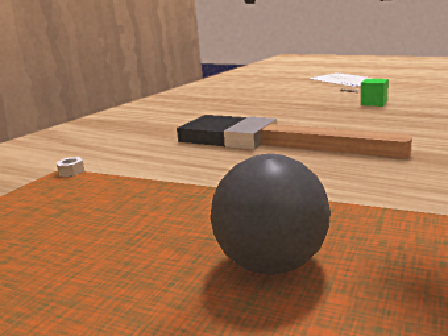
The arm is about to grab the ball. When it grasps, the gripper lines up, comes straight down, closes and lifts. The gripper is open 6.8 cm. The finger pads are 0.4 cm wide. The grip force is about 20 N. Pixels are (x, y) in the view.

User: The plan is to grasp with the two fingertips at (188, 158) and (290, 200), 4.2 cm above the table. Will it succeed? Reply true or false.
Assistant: false
